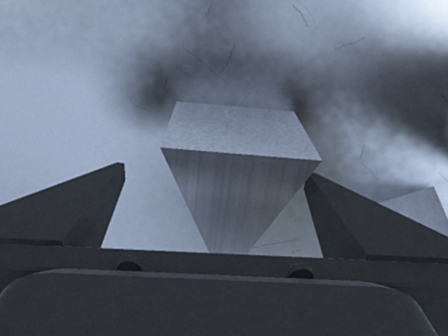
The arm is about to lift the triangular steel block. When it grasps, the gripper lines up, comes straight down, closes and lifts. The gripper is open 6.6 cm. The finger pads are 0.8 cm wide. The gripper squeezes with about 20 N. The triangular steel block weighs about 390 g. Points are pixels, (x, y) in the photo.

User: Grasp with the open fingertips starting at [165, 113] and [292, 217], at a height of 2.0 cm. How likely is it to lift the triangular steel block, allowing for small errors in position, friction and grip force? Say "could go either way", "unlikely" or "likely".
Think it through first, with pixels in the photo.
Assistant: Way in: clear.
The fingers overlap it by 1.6 cm from their tips.
Width at the pads: 4.7 cm
Once gripped, the pads press on it about 5° from head-on.
Weight: about 390 g
Center of mass: [232, 170], 0.8 cm horizontally from the middle of where it's gripped
The pads can hold that.
Answer: likely
